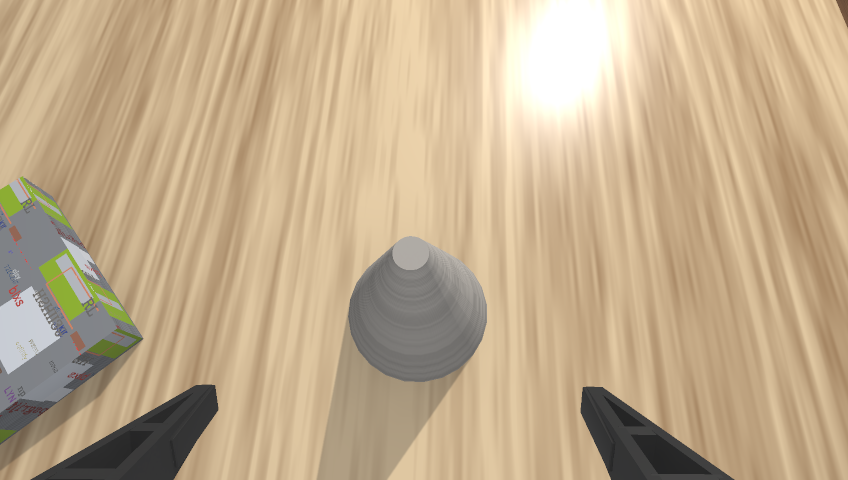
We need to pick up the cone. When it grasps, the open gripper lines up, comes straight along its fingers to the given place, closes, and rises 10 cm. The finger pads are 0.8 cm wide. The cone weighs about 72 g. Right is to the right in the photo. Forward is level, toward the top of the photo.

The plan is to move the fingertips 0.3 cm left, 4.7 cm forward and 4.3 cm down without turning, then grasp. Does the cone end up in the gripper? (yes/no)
yes

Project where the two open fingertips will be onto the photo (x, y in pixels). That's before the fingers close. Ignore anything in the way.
(276, 284) and (527, 284)
